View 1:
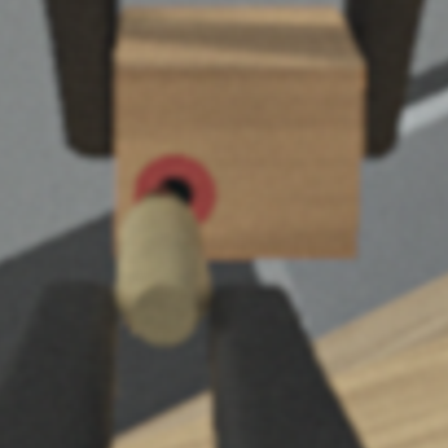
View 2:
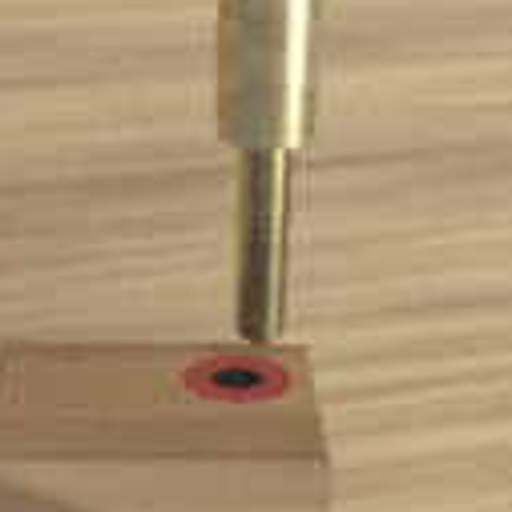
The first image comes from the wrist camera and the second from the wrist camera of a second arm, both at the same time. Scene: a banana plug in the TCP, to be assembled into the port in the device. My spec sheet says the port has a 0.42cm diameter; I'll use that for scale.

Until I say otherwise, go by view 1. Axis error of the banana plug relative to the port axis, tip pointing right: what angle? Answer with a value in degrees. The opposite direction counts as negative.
-0.7

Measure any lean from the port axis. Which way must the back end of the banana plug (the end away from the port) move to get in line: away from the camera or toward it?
Away from the camera

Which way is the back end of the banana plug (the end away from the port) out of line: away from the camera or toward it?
Toward it
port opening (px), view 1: [174, 194]
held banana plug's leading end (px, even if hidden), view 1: [159, 204]
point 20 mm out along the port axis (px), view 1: [175, 257]
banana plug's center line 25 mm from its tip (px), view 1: [161, 250]
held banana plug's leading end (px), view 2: [259, 335]
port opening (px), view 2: [237, 378]
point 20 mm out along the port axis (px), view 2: [244, 139]
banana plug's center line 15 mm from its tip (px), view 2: [264, 165]
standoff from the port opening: 3.8 mm
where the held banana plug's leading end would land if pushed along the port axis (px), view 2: [257, 378]
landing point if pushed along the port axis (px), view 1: [159, 193]

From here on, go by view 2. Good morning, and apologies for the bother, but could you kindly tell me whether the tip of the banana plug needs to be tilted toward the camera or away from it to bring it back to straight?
Toward

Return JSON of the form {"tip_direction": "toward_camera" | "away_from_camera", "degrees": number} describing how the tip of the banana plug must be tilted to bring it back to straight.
{"tip_direction": "toward_camera", "degrees": 8.5}
